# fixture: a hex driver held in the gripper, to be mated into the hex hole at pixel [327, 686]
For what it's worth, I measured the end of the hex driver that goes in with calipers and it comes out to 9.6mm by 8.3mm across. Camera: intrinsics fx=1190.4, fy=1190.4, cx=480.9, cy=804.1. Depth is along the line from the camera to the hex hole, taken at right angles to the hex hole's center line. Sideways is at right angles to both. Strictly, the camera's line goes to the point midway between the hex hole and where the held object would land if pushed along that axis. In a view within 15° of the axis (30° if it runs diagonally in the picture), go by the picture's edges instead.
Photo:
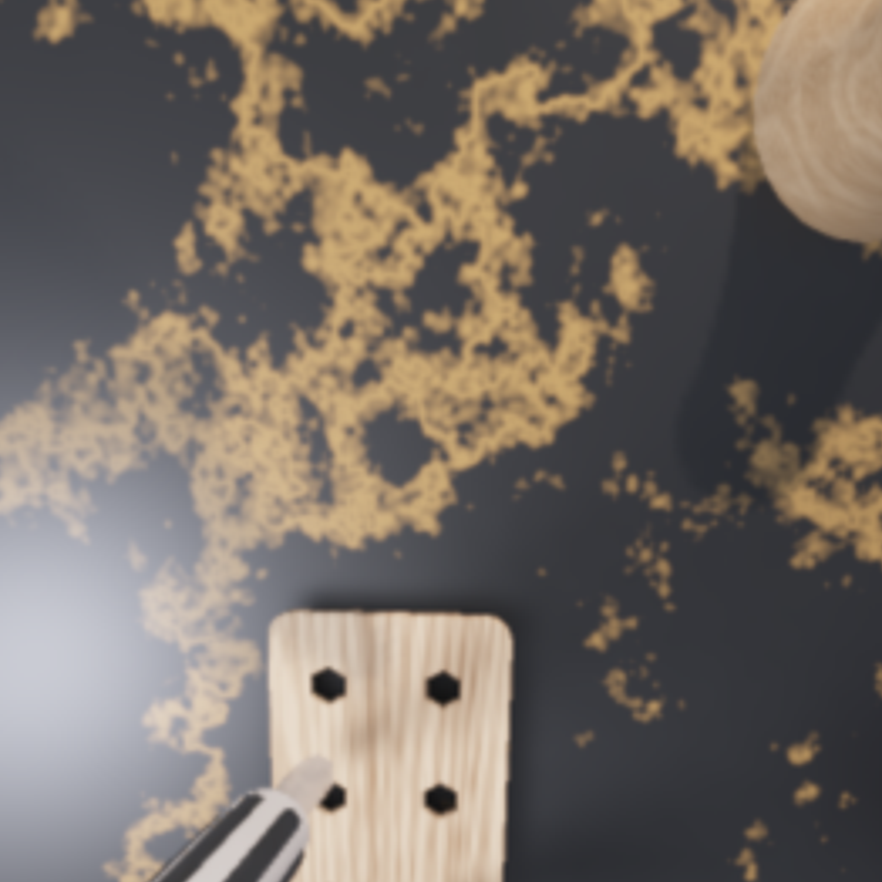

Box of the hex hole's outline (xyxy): [309, 666, 346, 705]
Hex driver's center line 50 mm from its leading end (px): (273, 823)
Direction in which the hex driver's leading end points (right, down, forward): [0.04, -0.24, 0.97]
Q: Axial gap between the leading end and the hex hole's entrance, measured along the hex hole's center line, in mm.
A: Can't tell exactly from this far: roughly 11 to 42 mm. A closer look would settle it.
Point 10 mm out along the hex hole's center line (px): (322, 695)
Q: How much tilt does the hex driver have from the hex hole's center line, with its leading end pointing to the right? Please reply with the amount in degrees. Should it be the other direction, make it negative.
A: +4
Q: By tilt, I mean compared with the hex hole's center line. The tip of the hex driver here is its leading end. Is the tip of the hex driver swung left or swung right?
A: It's swung right.
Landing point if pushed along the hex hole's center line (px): (325, 753)
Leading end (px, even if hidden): (317, 771)
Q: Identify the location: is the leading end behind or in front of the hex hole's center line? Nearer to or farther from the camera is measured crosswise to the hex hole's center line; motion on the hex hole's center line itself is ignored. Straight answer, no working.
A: Behind
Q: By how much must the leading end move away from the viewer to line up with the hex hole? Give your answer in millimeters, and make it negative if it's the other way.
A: -16
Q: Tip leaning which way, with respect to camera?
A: Away from the camera.
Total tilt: 6 degrees
